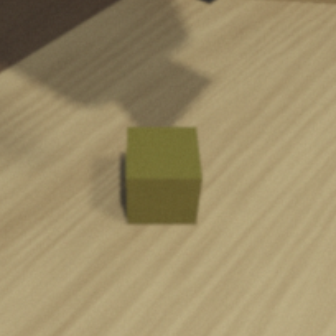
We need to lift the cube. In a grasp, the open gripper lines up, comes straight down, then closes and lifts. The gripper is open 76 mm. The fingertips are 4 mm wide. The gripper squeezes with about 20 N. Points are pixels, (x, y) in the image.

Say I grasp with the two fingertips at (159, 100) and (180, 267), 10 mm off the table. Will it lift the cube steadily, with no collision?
Yes.
